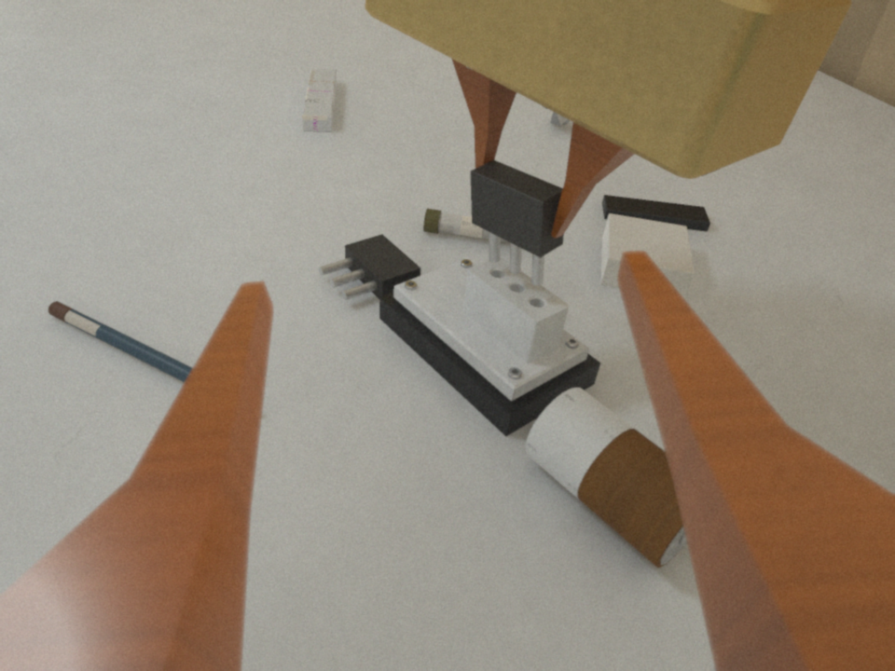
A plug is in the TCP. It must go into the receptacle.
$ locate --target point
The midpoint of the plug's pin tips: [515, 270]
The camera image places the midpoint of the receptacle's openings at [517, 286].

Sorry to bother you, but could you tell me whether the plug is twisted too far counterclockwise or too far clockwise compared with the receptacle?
Counterclockwise
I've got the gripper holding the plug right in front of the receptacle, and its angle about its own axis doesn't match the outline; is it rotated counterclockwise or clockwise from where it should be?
It's rotated 4° counterclockwise from where it should be.
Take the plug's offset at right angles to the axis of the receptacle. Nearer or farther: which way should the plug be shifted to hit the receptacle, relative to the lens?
Nearer
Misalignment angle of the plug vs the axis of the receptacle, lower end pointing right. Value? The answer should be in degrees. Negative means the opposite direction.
7
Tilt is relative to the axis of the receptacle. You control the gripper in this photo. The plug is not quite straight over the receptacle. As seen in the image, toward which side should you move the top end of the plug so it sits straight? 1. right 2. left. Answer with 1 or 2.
1
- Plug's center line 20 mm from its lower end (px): [516, 228]
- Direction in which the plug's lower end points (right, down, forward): [0.05, 0.76, 0.64]
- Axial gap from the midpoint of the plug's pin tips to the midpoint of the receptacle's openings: 7 mm
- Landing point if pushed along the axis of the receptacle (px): [513, 283]
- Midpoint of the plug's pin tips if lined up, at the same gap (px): [519, 273]
